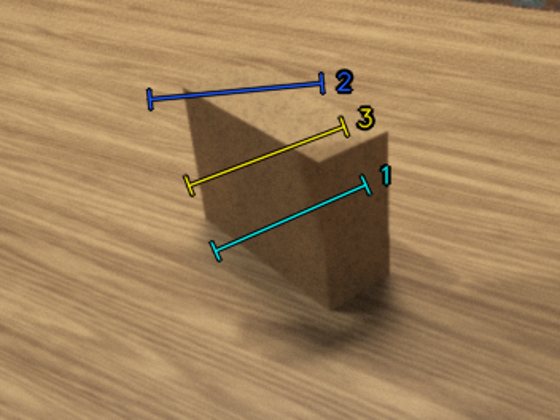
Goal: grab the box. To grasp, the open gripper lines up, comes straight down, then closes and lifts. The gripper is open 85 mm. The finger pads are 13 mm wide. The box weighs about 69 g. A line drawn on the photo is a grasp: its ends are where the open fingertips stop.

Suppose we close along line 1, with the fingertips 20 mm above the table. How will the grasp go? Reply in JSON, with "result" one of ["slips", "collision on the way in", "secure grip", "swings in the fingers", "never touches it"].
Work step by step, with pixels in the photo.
Open fingertips: [215, 251] and [365, 185]
Way in: clear.
The fingers overlap it by 54 mm from their tips.
Width at the pads: 36 mm
Once gripped, the pads press on it head-on.
Weight: about 69 g
Center of mass: [285, 180], 6 mm horizontally from the middle of where it's gripped
The pads can hold that.
Answer: {"result": "secure grip"}
